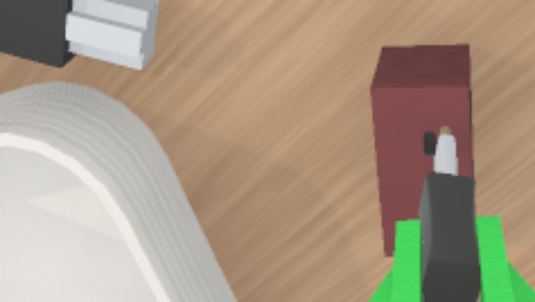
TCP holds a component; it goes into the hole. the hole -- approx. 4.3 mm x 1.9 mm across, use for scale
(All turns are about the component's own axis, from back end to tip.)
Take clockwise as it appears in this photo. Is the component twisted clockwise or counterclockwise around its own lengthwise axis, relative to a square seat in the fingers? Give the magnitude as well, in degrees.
13° clockwise
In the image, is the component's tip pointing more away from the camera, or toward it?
away
